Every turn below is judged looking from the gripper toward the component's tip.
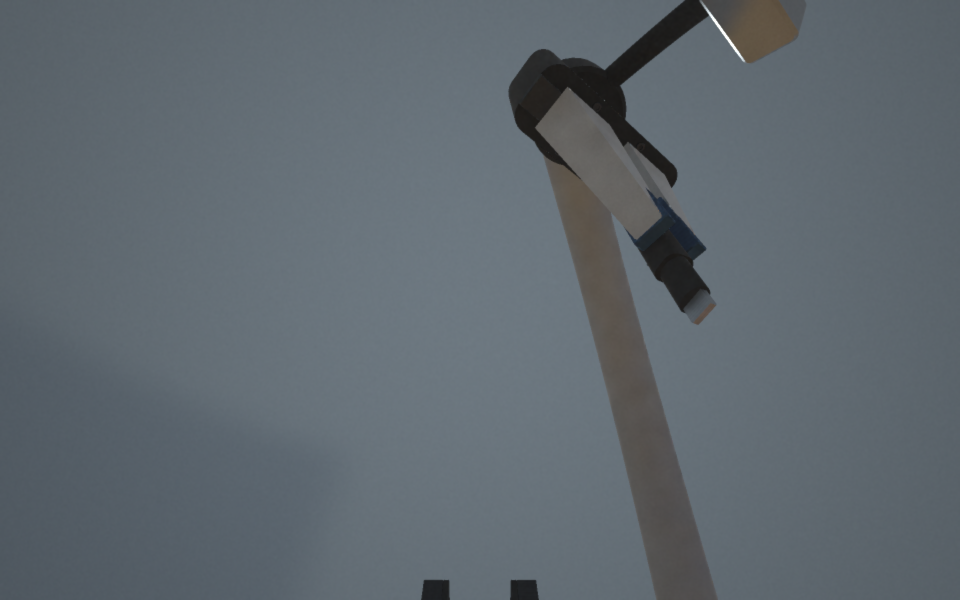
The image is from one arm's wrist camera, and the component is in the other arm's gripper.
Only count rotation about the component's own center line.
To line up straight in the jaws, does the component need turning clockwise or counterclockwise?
Counterclockwise
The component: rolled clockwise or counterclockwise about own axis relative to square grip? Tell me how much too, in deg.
Clockwise, 15°
